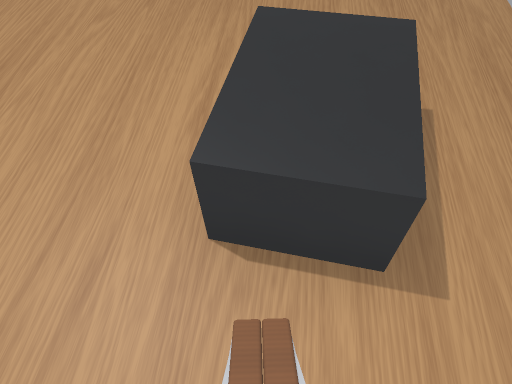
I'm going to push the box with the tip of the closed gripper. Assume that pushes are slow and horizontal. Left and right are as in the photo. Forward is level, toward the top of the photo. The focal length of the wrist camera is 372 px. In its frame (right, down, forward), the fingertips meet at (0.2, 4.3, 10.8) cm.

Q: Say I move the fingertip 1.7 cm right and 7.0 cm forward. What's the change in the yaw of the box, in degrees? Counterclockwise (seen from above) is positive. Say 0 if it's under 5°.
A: 0
